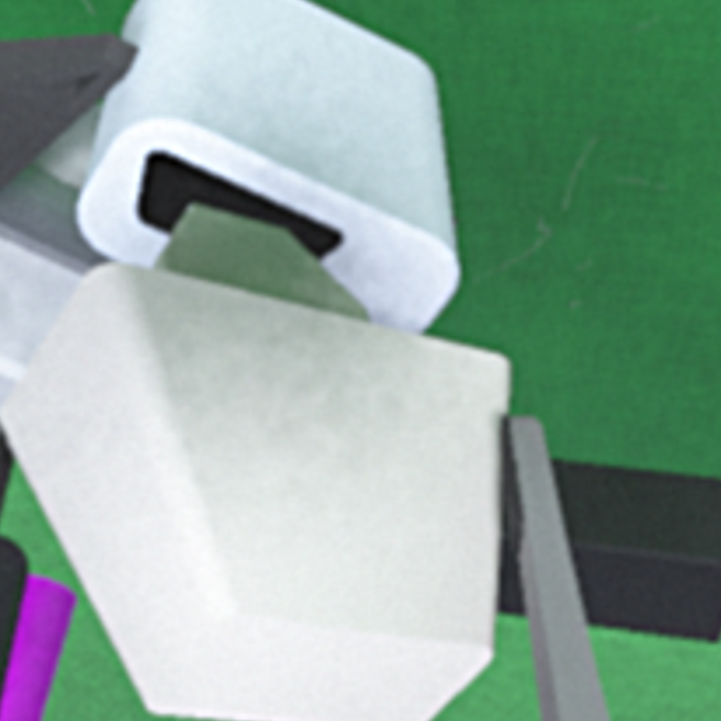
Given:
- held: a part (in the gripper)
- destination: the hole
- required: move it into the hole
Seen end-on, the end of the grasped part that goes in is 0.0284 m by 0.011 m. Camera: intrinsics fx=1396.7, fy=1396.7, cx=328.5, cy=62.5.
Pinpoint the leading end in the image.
(230, 232)

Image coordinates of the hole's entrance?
(231, 222)

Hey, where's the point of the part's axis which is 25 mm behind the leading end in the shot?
(263, 389)

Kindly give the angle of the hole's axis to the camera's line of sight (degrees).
37.7

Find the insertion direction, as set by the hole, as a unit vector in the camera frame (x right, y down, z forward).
[0.00, -0.52, 0.86]

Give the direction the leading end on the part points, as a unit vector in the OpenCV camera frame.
[-0.20, -0.61, 0.77]

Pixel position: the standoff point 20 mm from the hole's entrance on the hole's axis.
(221, 322)

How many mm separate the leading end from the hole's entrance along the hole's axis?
12 mm

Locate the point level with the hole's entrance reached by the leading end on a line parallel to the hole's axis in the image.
(235, 177)

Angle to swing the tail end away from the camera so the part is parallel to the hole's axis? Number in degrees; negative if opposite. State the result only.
-6.0

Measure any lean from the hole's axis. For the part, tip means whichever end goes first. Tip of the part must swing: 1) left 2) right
2

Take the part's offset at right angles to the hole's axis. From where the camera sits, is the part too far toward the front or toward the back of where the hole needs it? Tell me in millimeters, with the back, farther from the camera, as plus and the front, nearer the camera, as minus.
-8 mm

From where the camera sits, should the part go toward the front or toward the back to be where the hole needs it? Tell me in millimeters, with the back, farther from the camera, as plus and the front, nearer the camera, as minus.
+8 mm

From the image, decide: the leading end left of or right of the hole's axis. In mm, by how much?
0 mm
